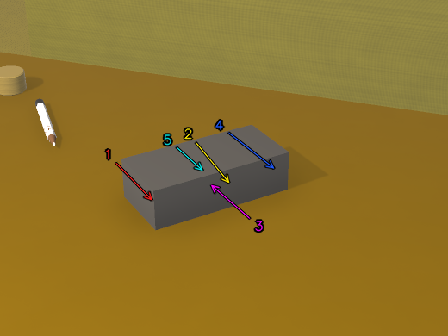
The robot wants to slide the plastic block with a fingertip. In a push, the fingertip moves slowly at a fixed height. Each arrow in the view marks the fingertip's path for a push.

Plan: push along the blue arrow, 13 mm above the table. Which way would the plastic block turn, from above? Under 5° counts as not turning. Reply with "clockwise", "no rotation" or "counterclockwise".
clockwise
